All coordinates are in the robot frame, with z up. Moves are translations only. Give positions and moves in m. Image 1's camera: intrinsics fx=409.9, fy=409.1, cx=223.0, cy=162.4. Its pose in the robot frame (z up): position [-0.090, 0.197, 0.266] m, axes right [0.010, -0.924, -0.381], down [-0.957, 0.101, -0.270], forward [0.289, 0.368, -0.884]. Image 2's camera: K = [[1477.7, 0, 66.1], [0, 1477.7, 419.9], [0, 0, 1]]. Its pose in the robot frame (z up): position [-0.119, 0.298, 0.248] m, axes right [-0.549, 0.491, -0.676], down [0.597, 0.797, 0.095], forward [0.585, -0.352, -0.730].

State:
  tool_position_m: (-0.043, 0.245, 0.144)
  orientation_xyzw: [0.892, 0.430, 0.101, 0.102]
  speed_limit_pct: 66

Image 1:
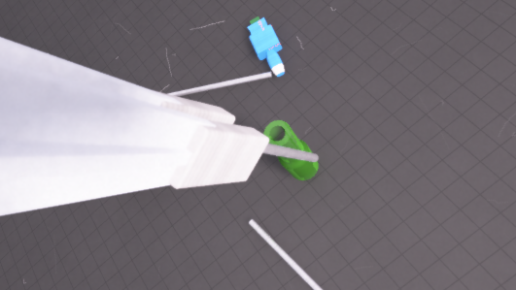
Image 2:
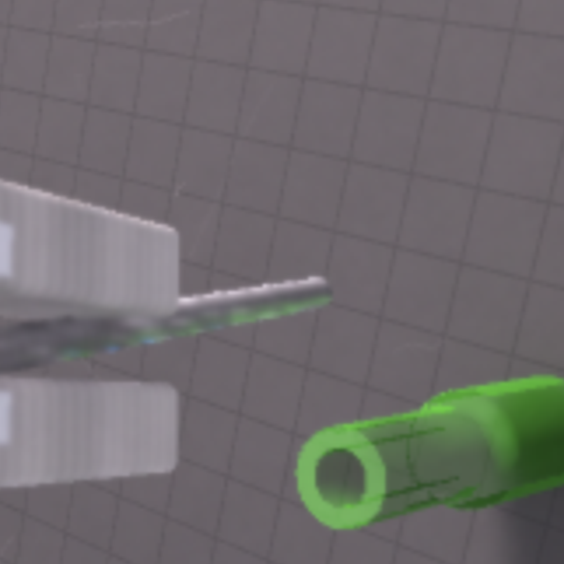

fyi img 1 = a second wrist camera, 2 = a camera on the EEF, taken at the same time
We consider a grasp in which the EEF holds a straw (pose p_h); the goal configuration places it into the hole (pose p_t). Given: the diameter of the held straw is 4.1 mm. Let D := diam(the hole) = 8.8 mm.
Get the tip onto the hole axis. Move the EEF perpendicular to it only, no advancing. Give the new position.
(-0.025, 0.265, 0.144)
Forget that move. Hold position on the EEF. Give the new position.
(-0.043, 0.245, 0.144)
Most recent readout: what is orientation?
[0.892, 0.430, 0.101, 0.102]
